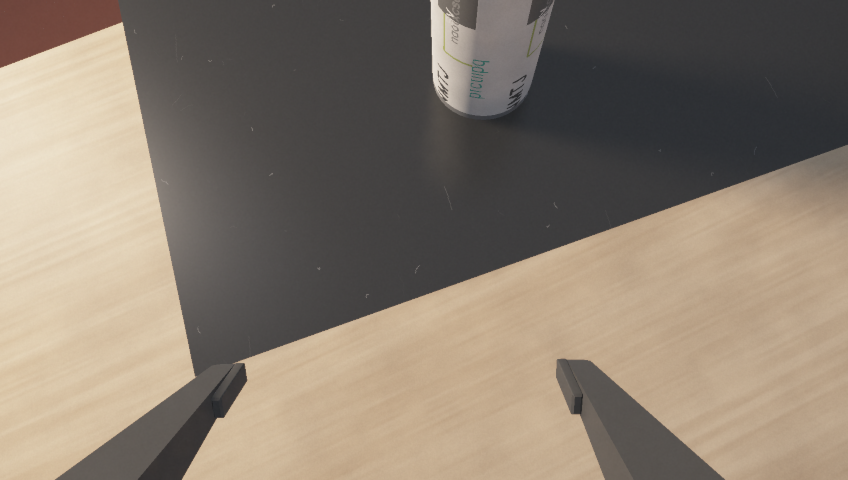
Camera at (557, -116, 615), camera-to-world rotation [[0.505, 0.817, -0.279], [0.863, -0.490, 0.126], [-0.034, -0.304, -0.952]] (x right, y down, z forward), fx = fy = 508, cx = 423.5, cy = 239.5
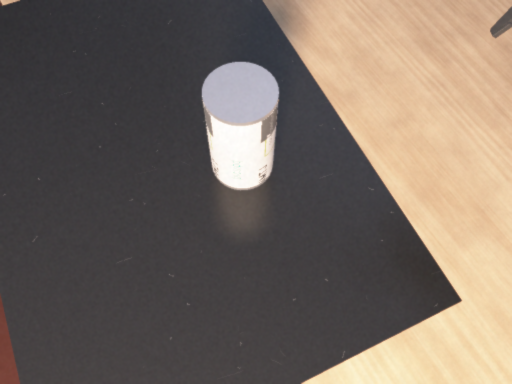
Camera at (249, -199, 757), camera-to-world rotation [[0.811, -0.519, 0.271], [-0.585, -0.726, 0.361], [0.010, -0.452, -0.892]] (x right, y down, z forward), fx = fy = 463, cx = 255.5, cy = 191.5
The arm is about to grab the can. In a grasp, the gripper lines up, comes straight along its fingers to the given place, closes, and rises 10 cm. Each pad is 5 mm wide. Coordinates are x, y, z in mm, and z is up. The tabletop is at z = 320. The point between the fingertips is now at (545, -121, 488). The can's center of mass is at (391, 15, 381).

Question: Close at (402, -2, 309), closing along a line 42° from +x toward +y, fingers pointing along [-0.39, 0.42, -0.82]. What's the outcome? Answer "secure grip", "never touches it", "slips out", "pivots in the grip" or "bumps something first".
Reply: bumps something first
